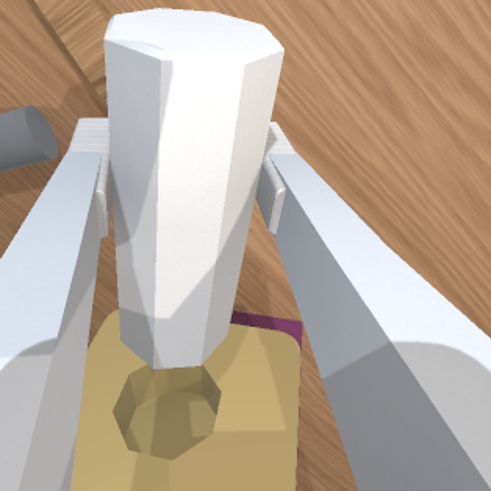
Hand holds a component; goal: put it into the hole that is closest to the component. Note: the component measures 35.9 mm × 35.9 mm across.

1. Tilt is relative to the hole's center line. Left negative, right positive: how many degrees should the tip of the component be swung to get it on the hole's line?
6°
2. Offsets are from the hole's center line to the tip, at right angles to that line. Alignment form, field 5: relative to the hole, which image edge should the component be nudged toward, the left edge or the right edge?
Left edge
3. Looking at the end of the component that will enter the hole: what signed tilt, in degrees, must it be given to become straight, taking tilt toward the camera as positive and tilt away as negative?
7°
